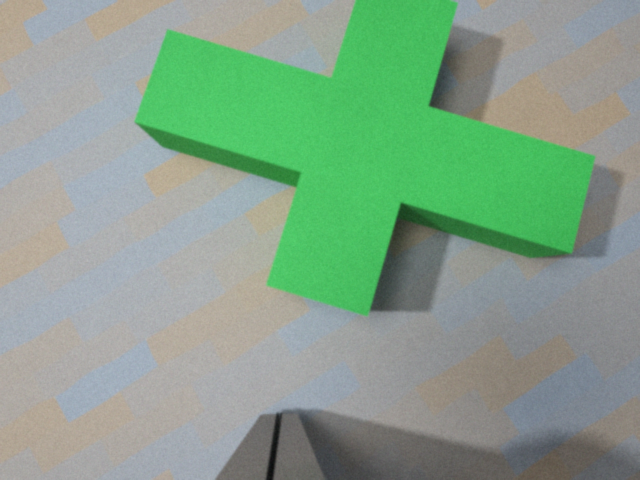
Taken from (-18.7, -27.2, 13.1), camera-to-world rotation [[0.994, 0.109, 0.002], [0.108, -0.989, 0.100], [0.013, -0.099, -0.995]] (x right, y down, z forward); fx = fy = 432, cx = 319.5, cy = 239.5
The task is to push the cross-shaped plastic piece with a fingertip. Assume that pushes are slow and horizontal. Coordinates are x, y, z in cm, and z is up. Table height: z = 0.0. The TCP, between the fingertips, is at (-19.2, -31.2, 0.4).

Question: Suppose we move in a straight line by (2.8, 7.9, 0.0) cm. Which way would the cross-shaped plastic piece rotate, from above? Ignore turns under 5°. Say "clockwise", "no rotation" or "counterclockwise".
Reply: counterclockwise
